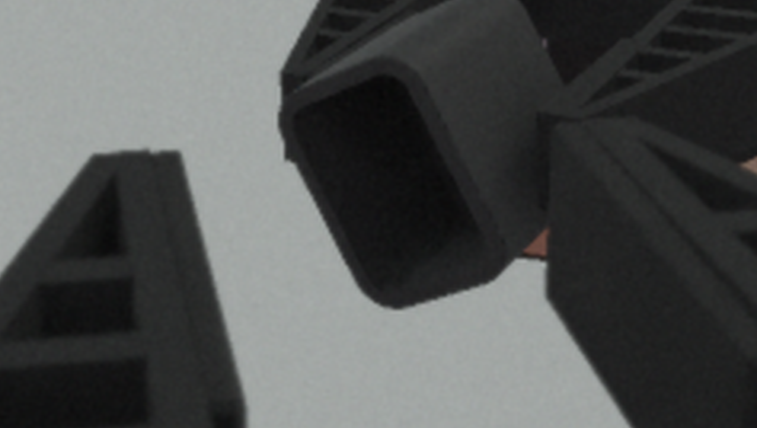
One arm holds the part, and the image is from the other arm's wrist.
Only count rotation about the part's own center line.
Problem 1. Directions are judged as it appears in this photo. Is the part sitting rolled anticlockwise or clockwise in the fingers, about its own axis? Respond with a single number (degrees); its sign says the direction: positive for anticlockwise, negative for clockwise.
28
